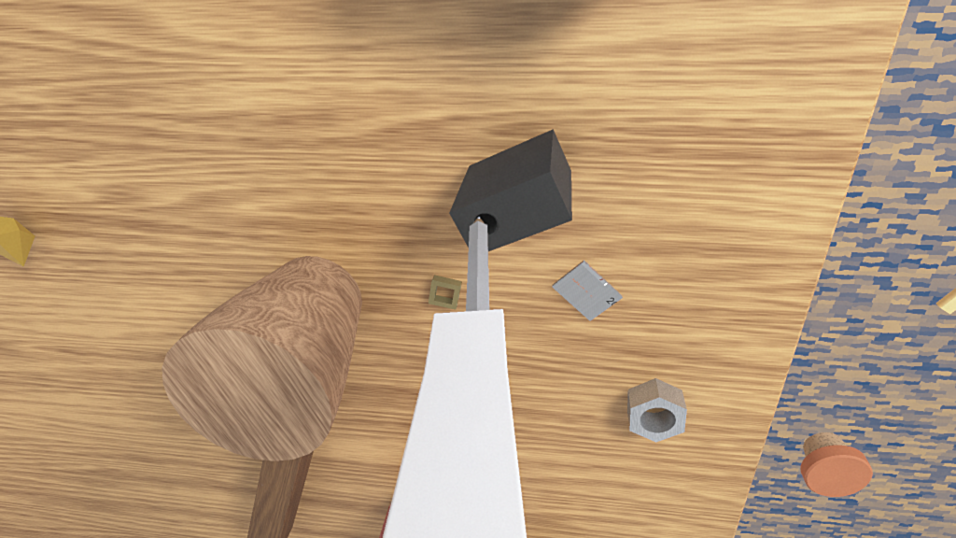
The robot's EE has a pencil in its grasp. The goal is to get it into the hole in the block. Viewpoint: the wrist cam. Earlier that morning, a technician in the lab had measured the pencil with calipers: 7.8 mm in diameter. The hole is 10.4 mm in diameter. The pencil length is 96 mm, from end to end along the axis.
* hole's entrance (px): (485, 225)
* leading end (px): (478, 218)
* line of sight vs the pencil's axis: 23°
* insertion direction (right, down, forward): [0.14, -0.51, 0.85]
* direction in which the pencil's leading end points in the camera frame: [0.00, -0.47, 0.88]
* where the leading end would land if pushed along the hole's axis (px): (481, 208)
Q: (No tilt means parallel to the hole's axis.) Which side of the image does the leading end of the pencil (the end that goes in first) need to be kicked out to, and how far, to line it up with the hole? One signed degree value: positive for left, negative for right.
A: -6°
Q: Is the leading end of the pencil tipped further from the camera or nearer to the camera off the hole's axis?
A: further
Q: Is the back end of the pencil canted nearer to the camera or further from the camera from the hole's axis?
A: nearer
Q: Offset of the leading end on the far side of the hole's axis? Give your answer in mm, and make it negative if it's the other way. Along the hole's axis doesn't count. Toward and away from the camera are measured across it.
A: -7
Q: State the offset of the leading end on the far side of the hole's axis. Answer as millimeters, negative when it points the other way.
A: -7
